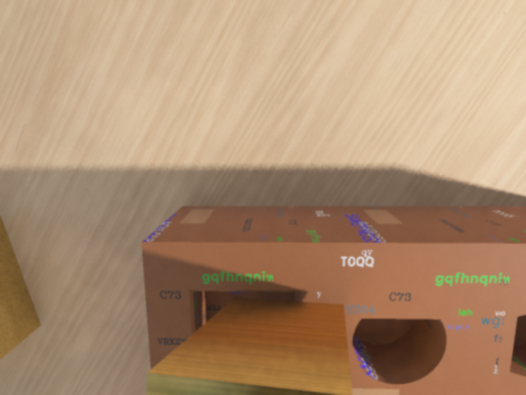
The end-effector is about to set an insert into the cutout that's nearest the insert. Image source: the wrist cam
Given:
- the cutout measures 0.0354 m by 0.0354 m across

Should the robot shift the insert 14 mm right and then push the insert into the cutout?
Not yet. That move goes the wrong way. Tilt the insert's rear end 10° right and 13° away from the camera, pivoting on its tip. Move the insert 14 mm left. Then guide it straight in.
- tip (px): (287,355)
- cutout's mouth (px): (246,341)
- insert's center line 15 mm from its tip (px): (280,376)
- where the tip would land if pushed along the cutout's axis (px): (286,343)
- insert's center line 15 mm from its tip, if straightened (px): (288,388)
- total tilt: 16°
